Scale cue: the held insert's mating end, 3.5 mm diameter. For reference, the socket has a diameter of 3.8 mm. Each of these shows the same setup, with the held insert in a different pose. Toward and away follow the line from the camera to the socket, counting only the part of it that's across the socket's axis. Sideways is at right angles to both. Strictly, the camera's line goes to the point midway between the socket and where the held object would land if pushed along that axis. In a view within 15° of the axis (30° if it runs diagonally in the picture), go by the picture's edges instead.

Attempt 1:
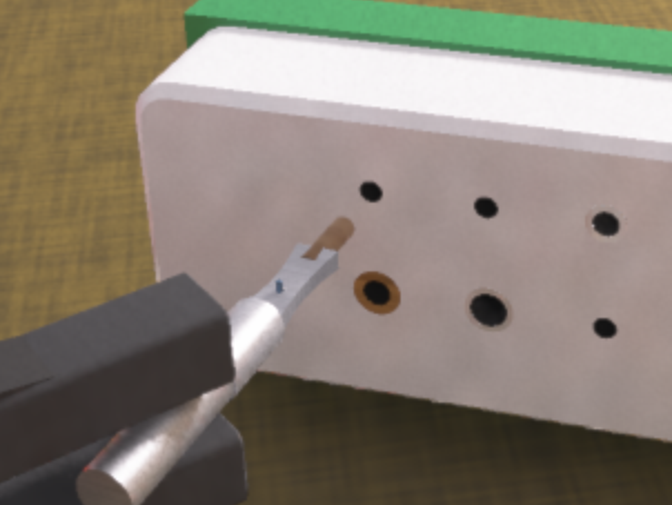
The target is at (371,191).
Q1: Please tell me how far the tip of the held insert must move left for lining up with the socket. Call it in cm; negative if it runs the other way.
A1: -0.02
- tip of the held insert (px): (344,226)

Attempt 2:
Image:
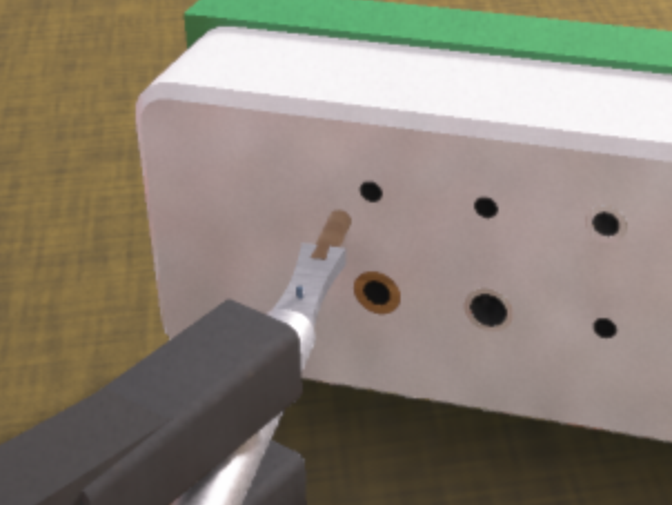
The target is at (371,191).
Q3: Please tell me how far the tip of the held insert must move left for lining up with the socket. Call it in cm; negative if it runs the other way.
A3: -0.14
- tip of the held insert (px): (340,218)

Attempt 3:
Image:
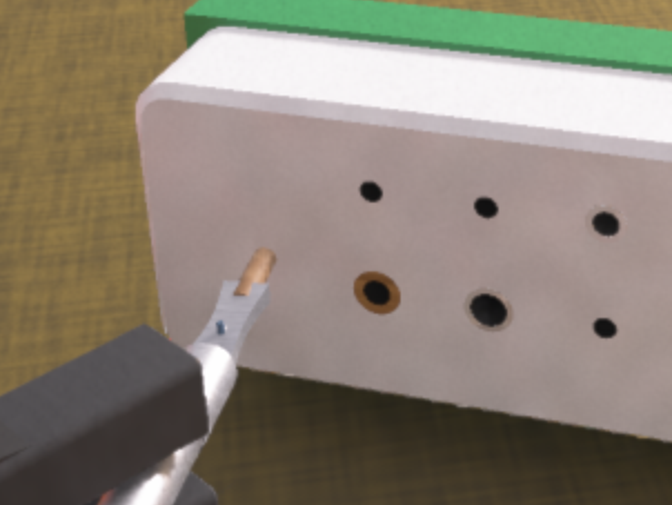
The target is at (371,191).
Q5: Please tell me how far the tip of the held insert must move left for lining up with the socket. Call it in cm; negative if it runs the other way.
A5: -0.68
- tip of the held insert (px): (265,257)

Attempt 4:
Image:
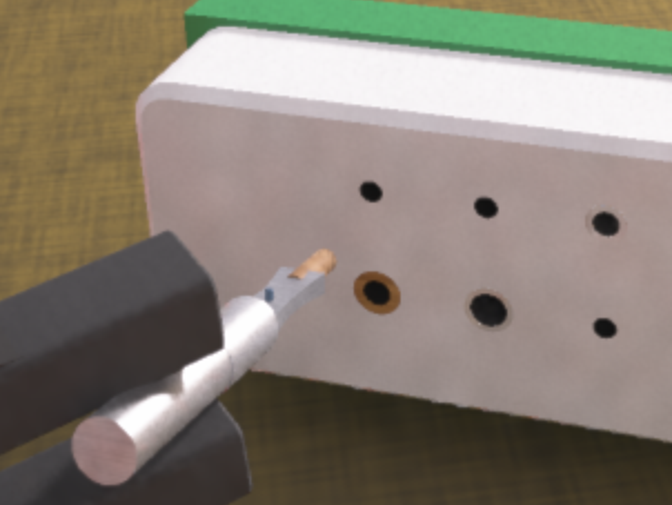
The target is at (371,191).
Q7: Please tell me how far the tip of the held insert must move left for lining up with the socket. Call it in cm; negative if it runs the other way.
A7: 0.04
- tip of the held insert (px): (325,260)

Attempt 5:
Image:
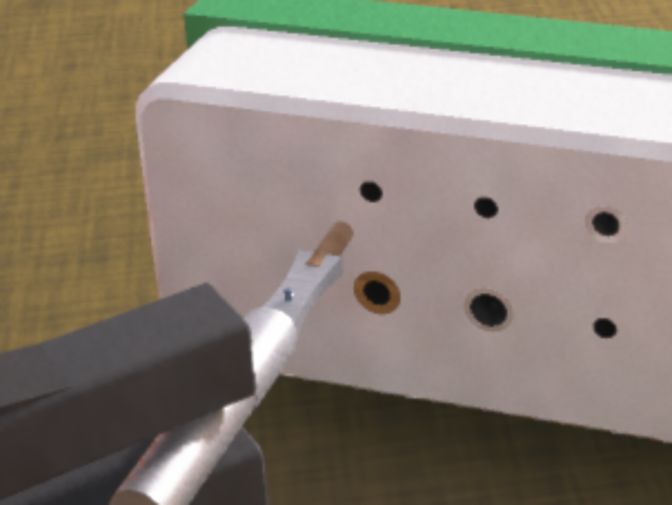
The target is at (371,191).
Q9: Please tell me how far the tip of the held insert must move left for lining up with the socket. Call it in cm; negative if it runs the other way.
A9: 0.00
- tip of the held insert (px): (342,231)

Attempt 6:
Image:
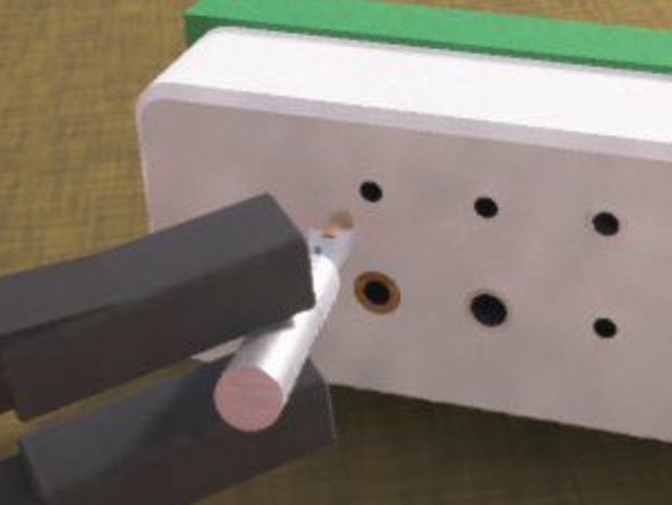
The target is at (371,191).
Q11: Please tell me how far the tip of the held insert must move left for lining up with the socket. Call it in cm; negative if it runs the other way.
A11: -0.10
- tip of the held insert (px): (341,220)

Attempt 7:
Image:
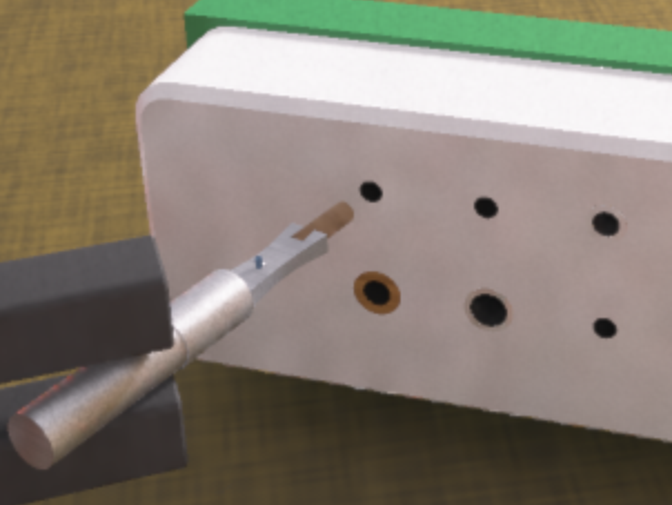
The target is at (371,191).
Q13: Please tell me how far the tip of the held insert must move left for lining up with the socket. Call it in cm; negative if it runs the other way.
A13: -0.14
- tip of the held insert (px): (345,211)
